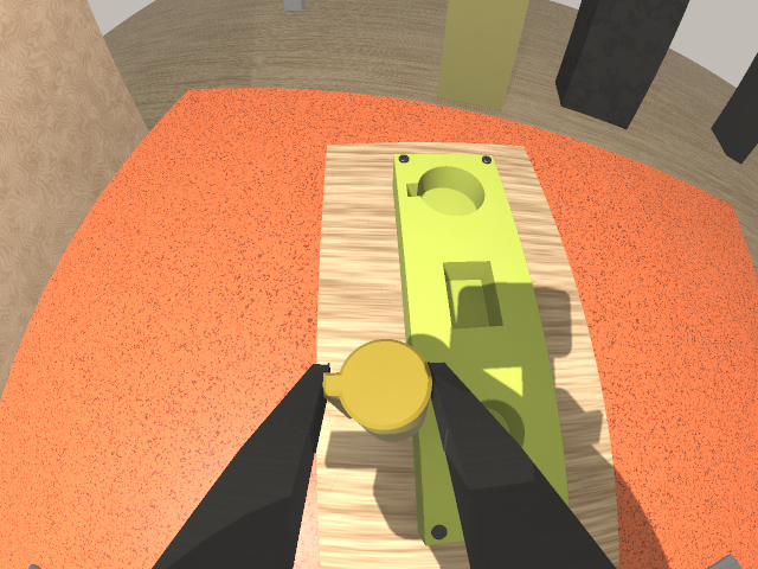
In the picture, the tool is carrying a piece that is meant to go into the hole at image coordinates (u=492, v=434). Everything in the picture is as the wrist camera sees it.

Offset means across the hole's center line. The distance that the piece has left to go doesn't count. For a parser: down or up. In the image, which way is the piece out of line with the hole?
up

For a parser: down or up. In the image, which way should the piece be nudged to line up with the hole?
down

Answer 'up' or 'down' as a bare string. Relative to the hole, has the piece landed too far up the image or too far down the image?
up

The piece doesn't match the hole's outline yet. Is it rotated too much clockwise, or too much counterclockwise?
It's rotated too much clockwise.

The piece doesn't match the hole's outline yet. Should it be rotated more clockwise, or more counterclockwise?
It should be rotated more counterclockwise.

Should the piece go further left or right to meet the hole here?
right

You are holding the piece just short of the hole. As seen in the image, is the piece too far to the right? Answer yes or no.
No

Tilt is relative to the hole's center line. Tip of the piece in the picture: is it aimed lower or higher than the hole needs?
lower

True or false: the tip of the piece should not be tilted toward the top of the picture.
False

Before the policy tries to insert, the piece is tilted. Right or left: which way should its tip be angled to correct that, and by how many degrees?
Left, 5 degrees

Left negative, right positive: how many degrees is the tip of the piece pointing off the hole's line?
5°

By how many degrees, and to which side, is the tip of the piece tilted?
5° to the right
